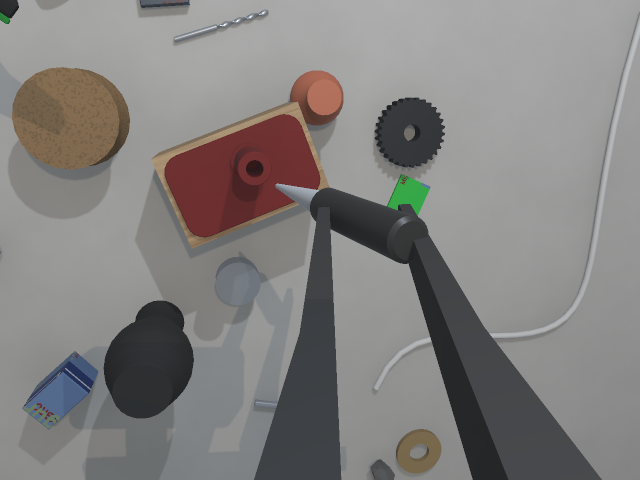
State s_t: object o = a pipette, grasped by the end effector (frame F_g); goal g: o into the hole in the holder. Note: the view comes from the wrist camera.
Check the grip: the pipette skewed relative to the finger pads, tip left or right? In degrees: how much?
25° left
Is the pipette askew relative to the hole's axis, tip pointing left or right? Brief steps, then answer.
Tip at (277, 185)
50 mm back along its center line: (343, 213)
If it were straight, that would be at (299, 211)
The difference has a component of 45.3 px right
At about 3.74 px/mm, that's 45.3 / 3.74 = 12.1 mm
Its back end leans asin(12.1 / 50) = 14° that way, so its tip points left
Answer: Left
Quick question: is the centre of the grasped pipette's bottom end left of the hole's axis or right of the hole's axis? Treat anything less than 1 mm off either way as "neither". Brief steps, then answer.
Tip at (277, 185), hole at (254, 168)
Gap along the axis ≈ 88.1 mm
Pushed straight in, it lands at (257, 162)
Its miss has a component of 3.0 px right
Scale that way ≈ 2.01 px/mm
Offset = 3.0 / 2.01 = 1.5 mm
Answer: Right
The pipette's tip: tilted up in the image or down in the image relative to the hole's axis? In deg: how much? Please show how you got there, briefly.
Tip at (277, 185)
50 mm back along its center line: (343, 213)
If it were straight, that would be at (299, 211)
The difference has a component of 3.8 px down in the image
At about 3.74 px/mm, that's 3.8 / 3.74 = 1.0 mm
Its back end leans asin(1.0 / 50) = 1° that way, so its tip points up in the image
Answer: 1° up
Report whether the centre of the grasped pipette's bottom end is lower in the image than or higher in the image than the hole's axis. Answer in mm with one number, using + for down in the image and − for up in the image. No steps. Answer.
-3.3
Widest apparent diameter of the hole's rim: 18 px
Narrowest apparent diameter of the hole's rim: 17 px
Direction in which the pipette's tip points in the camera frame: [-0.42, -0.21, 0.88]
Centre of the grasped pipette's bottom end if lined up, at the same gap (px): (273, 195)
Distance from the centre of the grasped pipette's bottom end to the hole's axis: 3.7 mm
